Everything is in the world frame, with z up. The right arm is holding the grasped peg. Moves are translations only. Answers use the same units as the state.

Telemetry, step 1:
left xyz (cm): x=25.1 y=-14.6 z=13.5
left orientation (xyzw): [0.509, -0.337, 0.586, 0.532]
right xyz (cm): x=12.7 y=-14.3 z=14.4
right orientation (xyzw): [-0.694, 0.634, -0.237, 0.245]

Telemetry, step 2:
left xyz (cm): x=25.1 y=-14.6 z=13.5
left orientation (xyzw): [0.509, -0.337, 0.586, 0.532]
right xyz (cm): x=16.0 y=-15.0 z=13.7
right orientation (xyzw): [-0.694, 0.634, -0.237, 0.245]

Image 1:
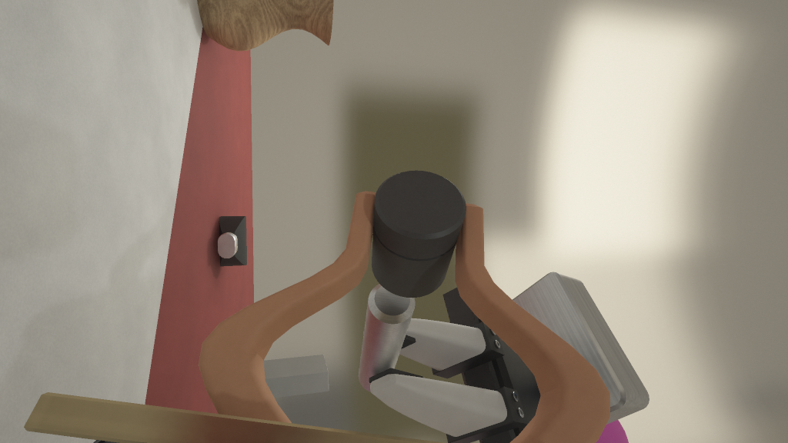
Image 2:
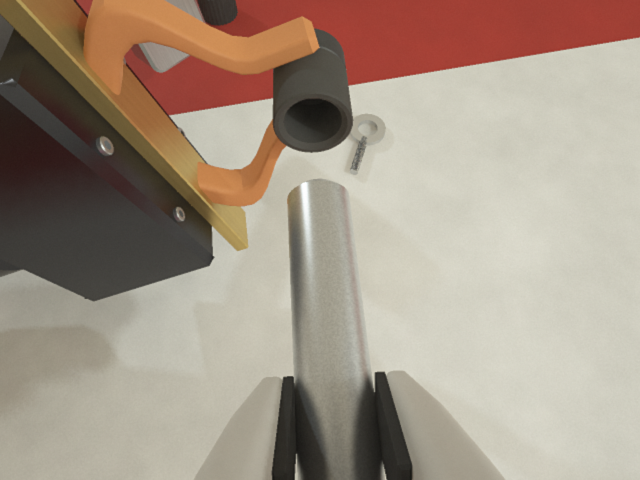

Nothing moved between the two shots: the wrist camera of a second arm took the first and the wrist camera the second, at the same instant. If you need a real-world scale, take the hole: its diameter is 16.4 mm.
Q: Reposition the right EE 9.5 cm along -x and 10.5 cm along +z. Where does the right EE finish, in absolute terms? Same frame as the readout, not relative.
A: x=6.5 y=-15.0 z=24.2
